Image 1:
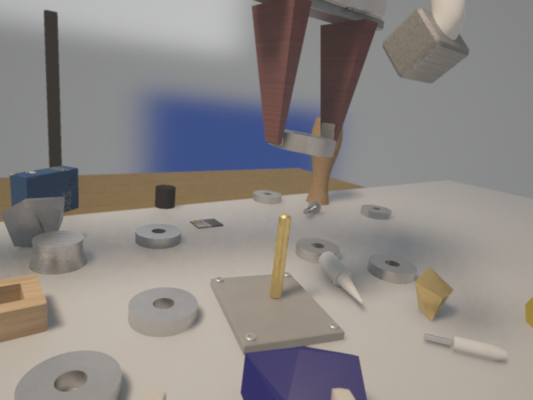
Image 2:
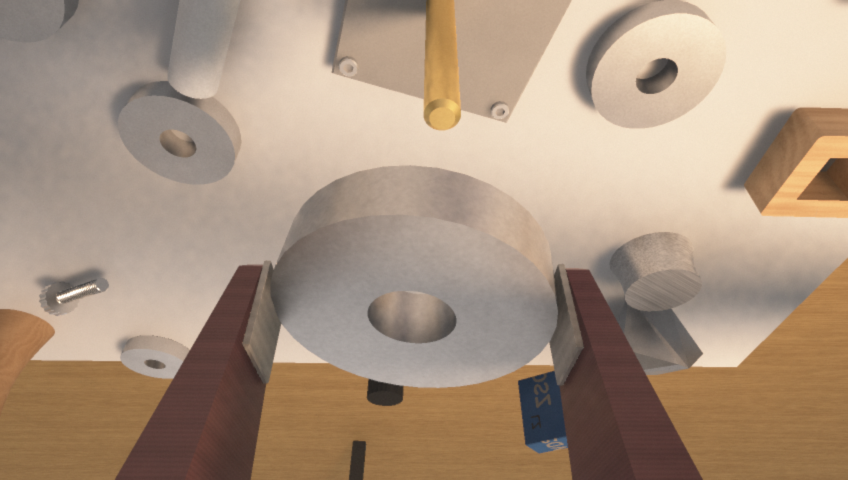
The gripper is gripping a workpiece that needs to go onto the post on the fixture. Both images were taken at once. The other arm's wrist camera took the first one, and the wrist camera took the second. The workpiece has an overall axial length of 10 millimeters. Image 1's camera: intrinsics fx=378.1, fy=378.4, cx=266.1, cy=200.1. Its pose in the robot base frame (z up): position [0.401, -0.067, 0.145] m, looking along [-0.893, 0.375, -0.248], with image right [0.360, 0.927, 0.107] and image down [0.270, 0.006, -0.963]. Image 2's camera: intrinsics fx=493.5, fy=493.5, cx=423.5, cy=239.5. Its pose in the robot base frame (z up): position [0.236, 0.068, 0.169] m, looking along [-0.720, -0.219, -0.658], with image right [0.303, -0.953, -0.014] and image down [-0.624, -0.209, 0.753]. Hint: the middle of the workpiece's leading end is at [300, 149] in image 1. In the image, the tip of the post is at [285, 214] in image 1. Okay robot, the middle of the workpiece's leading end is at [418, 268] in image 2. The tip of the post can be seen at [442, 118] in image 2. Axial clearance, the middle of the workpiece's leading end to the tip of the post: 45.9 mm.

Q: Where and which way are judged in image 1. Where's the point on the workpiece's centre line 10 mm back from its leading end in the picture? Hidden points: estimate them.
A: [303, 134]

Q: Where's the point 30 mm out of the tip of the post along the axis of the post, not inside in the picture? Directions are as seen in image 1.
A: [290, 172]

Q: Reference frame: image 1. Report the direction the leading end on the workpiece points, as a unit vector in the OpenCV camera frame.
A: [-0.20, 0.95, 0.24]

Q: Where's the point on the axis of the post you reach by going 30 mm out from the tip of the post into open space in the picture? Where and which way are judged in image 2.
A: [443, 209]

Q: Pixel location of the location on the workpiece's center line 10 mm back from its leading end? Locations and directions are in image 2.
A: [412, 317]

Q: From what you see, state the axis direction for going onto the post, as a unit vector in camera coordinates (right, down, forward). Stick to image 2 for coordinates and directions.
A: [0.01, -0.75, 0.66]

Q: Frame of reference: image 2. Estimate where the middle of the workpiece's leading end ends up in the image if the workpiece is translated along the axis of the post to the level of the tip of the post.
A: [422, 112]

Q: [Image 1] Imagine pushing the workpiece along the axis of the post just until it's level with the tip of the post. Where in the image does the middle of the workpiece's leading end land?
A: [291, 214]

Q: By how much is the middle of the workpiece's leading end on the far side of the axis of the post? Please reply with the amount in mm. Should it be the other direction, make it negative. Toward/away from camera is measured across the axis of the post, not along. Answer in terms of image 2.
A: -1.8

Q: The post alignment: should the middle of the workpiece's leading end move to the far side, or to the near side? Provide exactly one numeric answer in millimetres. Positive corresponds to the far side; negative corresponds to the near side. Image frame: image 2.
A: 1.8

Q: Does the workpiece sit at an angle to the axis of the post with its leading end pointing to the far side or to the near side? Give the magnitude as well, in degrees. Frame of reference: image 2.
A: far side, 2.9°

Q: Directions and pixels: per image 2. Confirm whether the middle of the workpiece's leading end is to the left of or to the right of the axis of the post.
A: left

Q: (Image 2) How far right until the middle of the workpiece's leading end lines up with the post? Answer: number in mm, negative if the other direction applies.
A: 4.6
